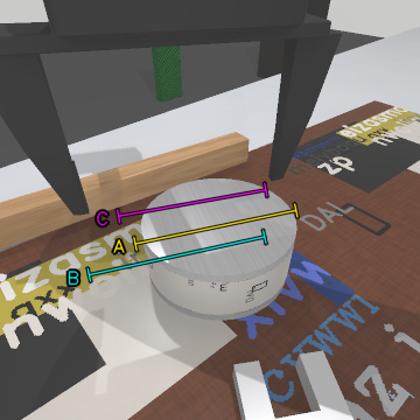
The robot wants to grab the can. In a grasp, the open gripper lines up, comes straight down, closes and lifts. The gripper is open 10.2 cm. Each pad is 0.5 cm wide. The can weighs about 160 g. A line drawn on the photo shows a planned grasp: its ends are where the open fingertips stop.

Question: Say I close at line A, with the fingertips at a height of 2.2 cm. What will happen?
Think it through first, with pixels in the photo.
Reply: Open fingertips: [135, 243] and [296, 210]
Way in: clear.
The fingers overlap it by 1.3 cm from their tips.
Width at the pads: 8.3 cm
Once gripped, the pads press on it about 5° from head-on.
Weight: about 160 g
Center of mass: [218, 242], 0.9 cm horizontally from the middle of where it's gripped
The pads can hold that.
Answer: It's held firmly, and lifts cleanly.
